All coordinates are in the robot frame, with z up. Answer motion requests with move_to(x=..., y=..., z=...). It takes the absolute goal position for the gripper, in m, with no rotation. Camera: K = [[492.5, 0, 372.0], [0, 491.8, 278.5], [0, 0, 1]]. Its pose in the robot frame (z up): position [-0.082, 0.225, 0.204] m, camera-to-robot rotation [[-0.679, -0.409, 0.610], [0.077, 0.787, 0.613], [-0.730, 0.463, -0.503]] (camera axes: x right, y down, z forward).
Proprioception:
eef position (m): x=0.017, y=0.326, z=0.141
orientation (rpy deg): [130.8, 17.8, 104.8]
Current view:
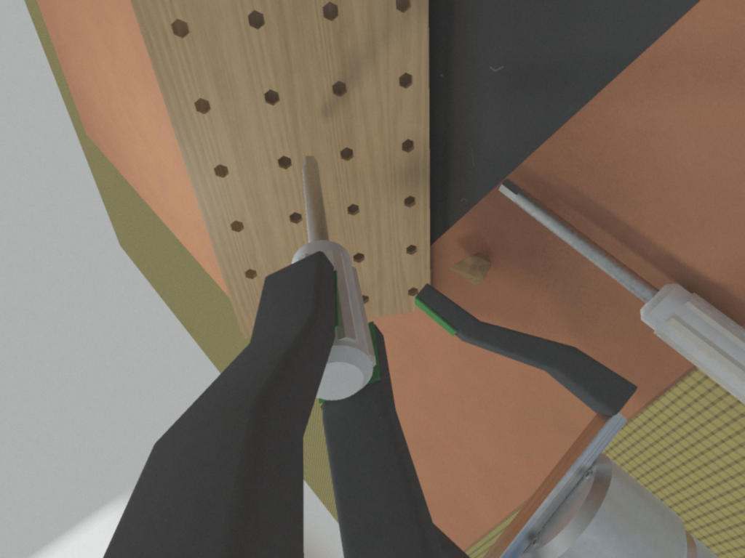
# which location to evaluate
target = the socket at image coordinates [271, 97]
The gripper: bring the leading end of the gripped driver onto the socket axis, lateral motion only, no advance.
move_to(x=0.025, y=0.301, z=0.152)
